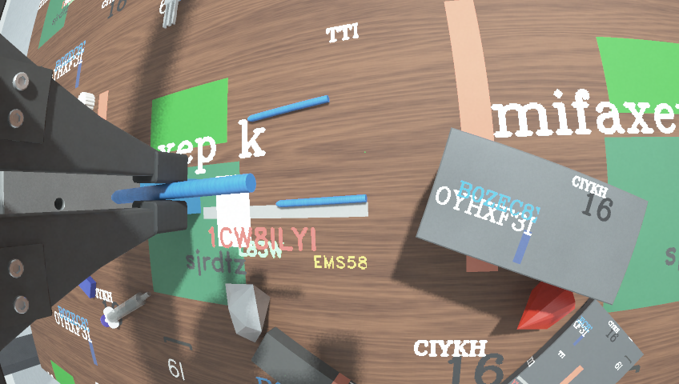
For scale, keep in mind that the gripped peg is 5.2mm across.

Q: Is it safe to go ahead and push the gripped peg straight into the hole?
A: Yes. It's lined up and straight, so guide it straight in.
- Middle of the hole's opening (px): (59, 204)
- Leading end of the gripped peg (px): (114, 197)
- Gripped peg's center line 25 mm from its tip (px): (152, 193)
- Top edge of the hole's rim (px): (59, 197)
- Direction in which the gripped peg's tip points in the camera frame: [-0.95, 0.07, 0.32]
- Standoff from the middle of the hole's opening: 54 mm
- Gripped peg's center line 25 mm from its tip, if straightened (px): (152, 193)
